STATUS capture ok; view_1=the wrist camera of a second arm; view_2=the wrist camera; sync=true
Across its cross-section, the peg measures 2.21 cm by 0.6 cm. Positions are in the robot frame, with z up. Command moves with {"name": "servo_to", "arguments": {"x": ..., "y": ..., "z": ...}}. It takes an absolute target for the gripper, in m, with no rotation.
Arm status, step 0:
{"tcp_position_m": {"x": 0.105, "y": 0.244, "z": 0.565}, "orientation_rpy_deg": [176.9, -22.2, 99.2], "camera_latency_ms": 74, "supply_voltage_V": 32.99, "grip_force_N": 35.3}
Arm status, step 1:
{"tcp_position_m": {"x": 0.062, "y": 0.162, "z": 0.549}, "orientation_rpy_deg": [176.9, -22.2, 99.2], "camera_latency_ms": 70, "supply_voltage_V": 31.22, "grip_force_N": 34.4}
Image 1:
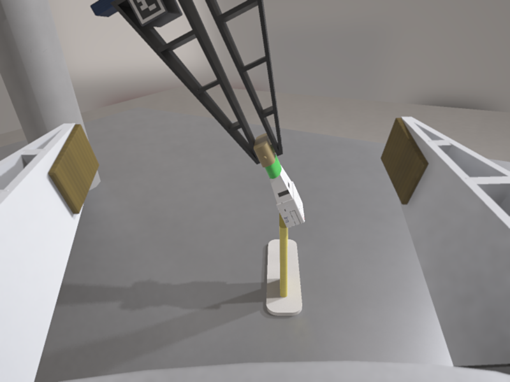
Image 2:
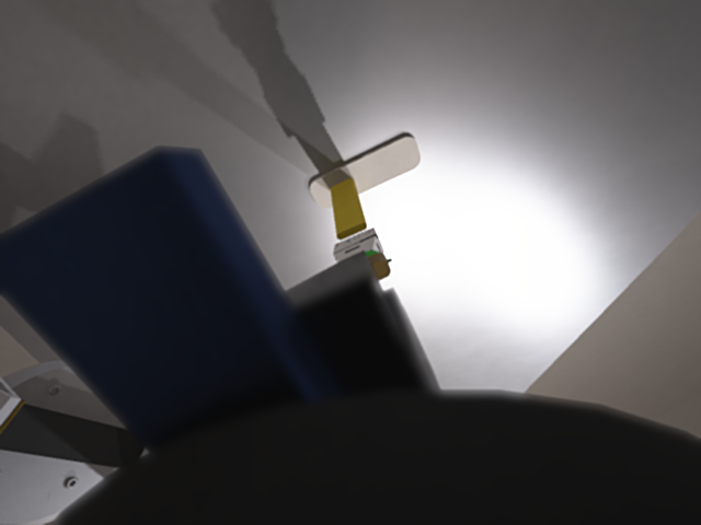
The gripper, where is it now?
{"x": 0.062, "y": 0.162, "z": 0.549}
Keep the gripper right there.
{"name": "servo_to", "arguments": {"x": 0.062, "y": 0.162, "z": 0.549}}
